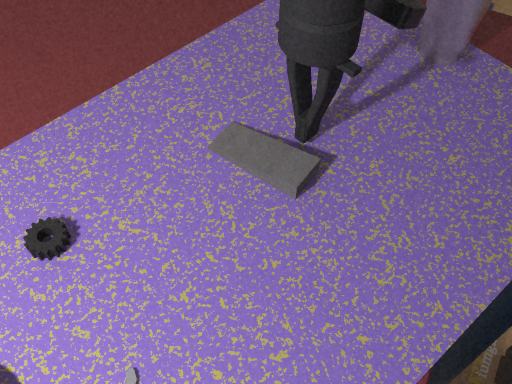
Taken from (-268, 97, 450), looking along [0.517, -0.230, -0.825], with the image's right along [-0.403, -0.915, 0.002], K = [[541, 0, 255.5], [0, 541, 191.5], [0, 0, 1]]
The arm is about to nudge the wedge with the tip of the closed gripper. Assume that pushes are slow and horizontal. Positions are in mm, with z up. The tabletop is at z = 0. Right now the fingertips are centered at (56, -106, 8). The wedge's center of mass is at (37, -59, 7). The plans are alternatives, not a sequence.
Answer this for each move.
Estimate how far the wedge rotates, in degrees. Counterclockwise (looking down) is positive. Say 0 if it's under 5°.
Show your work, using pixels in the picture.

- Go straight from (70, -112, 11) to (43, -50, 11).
Center of mass: (273, 161)
Path: (305, 122) to (263, 158)
Looking along the push, its line passes 9 mm right of the center of mass.
Pushing on the right turns it counterclockwise.
Answer: 21

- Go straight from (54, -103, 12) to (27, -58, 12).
Center of mass: (273, 161)
Path: (305, 134) to (277, 165)
Looking along the push, its line passes 8 mm left of the center of mass.
Pushing on the left turns it clockwise.
Answer: -24
